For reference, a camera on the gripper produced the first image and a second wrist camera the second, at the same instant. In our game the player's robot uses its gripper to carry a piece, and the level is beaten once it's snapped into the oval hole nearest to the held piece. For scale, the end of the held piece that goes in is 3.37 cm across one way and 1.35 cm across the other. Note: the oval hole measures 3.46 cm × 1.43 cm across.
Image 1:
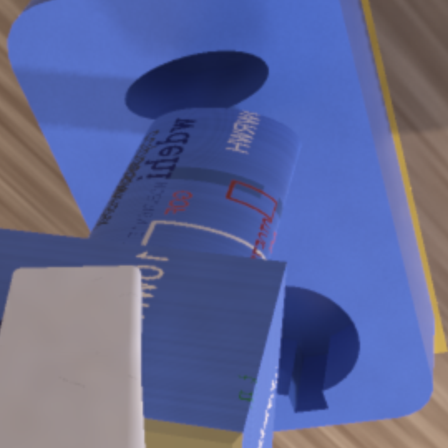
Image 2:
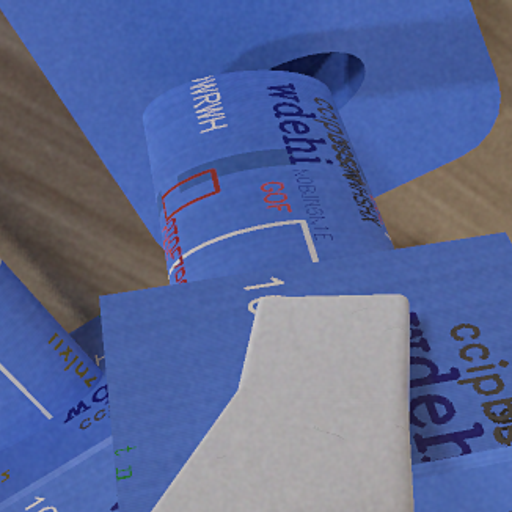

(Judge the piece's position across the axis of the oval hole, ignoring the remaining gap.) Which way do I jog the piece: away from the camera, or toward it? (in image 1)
toward

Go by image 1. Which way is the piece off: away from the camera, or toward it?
away

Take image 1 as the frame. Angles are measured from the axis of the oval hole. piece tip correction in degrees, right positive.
-2

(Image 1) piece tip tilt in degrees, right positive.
2

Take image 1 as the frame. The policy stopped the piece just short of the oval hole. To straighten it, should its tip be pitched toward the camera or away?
Its tip should be pitched toward the camera.

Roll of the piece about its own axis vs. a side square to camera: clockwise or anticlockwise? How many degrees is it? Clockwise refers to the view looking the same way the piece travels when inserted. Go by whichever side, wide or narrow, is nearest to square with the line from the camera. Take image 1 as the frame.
Anticlockwise, 20 degrees

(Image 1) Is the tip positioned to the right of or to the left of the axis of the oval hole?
Right

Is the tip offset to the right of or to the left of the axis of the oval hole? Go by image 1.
Right

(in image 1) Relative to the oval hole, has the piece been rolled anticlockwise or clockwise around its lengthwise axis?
Clockwise
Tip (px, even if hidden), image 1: [225, 135]
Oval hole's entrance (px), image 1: [194, 86]
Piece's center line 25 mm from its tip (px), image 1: [202, 190]
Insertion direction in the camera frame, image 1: [0.20, -0.69, 0.69]
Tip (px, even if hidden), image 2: [237, 104]
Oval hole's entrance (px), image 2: [282, 103]
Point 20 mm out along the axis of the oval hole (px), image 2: [297, 151]
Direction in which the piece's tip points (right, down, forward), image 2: [-0.27, -0.69, 0.67]
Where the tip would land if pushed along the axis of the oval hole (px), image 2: [231, 81]
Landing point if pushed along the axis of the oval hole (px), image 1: [232, 112]

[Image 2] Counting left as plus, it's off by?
7.9 mm
